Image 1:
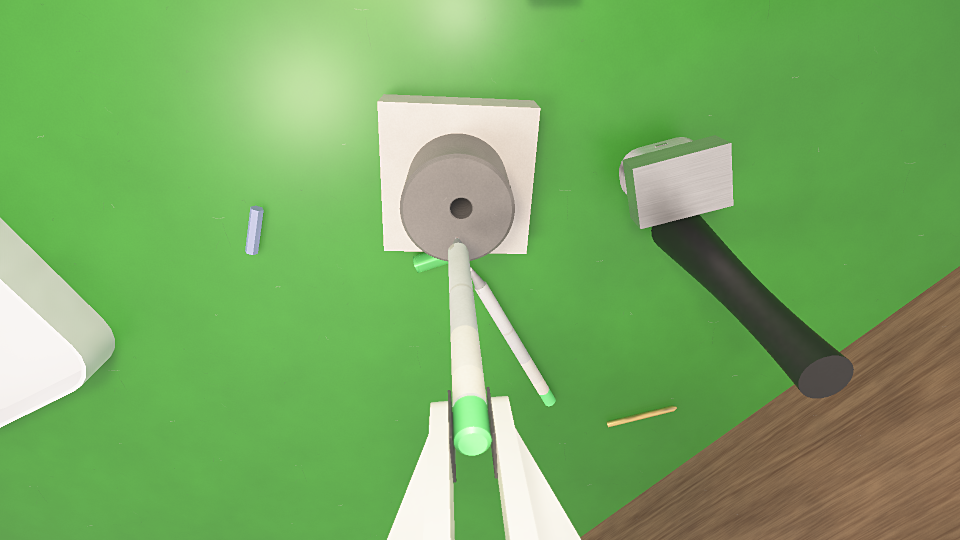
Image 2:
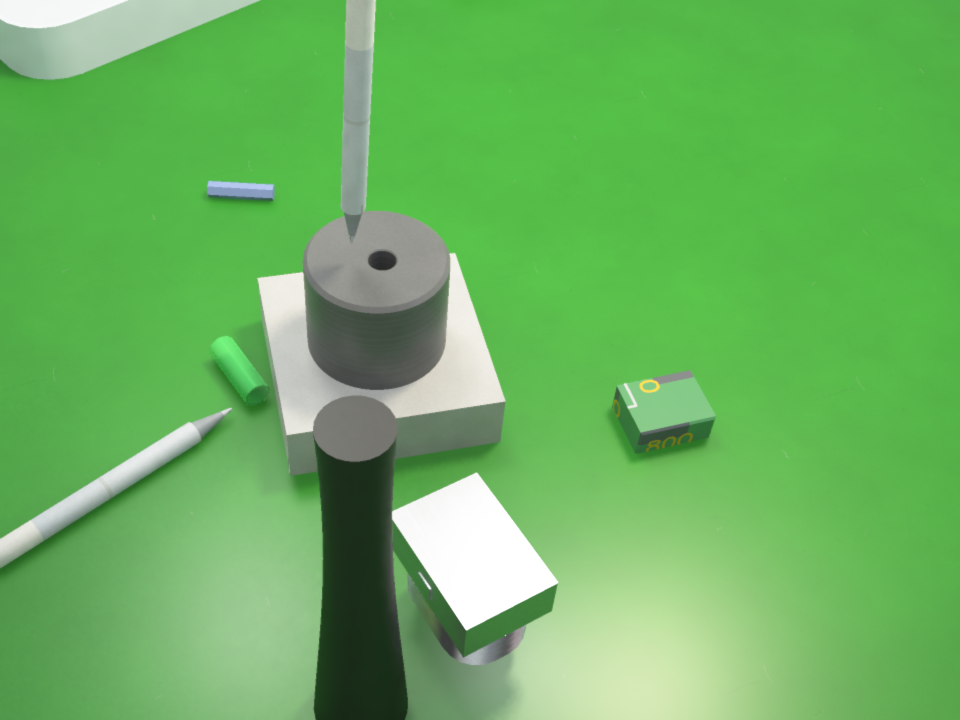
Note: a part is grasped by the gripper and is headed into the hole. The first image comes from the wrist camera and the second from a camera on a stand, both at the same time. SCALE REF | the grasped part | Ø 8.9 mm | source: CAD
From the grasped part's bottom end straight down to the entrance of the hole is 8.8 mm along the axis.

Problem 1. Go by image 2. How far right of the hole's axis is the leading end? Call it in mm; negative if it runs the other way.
-11.1
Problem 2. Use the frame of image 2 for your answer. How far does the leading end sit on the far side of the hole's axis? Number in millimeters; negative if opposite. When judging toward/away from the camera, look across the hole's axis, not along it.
-0.2
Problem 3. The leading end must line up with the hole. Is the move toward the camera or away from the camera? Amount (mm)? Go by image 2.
away, 0.2 mm
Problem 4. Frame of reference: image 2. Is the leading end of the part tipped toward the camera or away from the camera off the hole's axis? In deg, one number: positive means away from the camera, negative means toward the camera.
1
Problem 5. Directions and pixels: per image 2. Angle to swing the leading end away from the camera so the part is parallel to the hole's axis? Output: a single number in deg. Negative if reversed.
-1
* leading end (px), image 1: (457, 237)
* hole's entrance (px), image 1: (461, 208)
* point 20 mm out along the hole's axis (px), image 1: (461, 224)
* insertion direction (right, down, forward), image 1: [-0.04, -0.46, 0.89]
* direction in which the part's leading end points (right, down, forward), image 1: [-0.07, -0.42, 0.90]
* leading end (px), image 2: (351, 242)
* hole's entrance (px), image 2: (382, 259)
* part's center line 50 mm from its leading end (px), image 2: (355, 134)
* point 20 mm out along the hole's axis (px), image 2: (382, 219)
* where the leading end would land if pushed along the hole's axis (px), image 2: (352, 260)
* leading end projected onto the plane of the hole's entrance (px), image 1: (457, 230)
